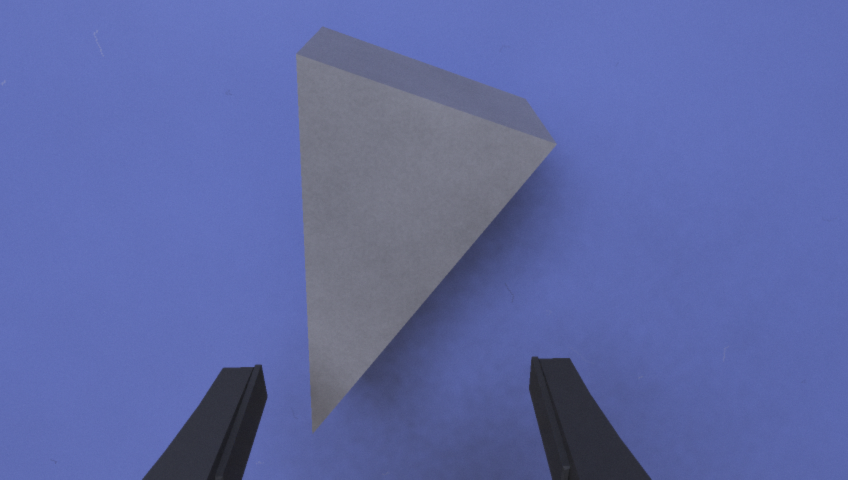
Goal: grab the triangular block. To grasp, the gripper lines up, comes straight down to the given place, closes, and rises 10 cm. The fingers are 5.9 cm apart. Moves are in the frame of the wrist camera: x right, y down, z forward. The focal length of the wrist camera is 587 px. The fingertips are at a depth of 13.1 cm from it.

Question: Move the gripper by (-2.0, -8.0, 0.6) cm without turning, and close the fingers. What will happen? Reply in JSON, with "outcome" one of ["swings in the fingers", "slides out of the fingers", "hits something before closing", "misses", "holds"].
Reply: {"outcome": "slides out of the fingers"}

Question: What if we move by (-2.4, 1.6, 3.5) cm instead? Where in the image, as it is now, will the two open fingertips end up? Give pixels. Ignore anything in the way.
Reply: (213, 407) and (422, 401)
